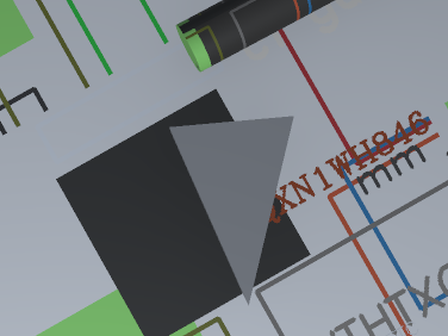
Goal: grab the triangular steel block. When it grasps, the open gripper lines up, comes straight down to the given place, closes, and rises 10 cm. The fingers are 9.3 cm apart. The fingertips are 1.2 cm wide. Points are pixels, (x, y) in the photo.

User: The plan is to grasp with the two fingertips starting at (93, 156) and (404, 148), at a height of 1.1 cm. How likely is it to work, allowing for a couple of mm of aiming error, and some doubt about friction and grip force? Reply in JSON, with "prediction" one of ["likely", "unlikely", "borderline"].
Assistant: {"prediction": "likely"}
